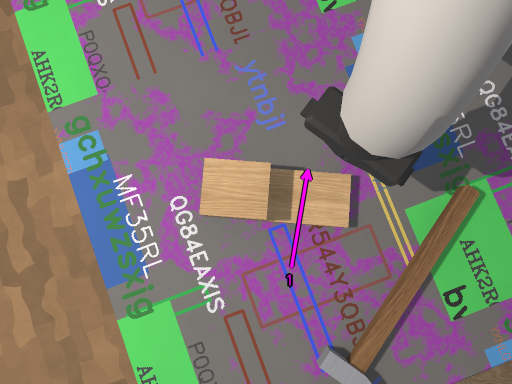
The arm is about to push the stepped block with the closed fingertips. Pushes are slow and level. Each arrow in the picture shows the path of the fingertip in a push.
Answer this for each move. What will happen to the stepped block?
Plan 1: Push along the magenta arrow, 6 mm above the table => It slides, and turns counterclockwise by about 45° (seen from above).
